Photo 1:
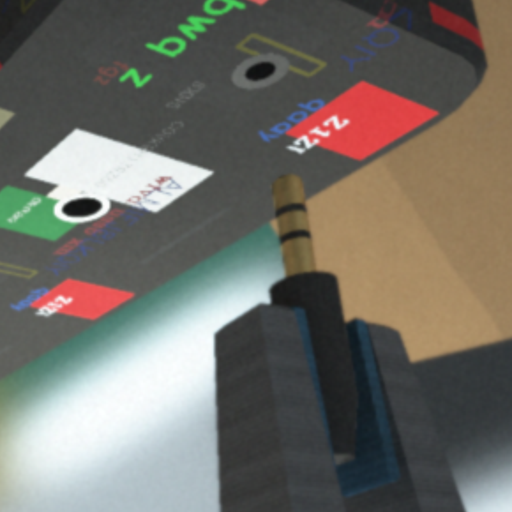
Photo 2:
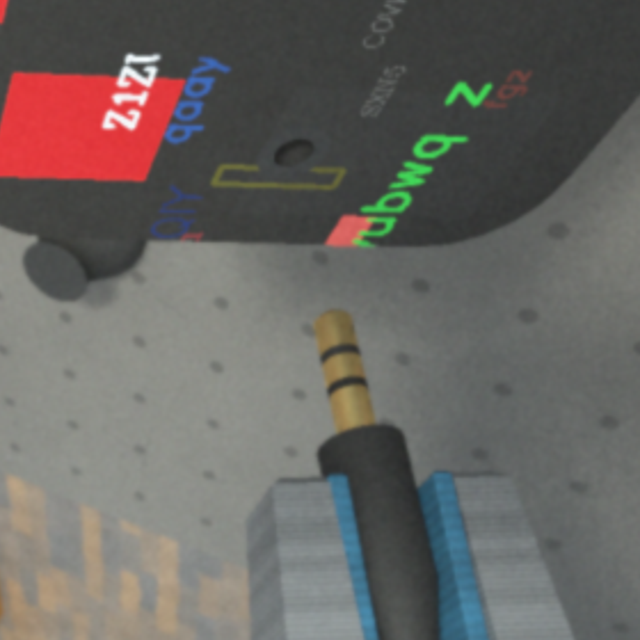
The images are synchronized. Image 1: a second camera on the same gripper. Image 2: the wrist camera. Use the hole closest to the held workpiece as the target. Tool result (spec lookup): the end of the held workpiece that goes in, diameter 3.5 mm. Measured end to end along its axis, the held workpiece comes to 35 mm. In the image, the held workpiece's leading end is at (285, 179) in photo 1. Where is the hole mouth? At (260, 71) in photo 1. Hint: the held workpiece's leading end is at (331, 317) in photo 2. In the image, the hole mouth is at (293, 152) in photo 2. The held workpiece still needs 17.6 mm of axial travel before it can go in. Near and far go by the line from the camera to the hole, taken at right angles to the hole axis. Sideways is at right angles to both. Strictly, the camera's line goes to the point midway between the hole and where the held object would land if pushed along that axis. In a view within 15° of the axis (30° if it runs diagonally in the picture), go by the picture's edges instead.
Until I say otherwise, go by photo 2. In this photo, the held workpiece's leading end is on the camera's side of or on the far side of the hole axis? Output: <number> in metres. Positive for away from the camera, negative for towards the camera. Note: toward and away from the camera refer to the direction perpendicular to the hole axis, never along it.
+0.0029

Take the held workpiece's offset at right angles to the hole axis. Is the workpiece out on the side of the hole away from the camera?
Yes

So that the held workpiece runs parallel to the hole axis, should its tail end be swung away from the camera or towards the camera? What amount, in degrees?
0°

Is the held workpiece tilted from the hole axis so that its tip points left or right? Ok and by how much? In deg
0°
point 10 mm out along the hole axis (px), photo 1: (270, 138)
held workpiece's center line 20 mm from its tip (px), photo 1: (310, 333)
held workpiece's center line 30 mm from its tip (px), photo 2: (396, 608)
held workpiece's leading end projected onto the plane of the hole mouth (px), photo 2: (298, 170)
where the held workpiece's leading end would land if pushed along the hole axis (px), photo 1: (266, 56)
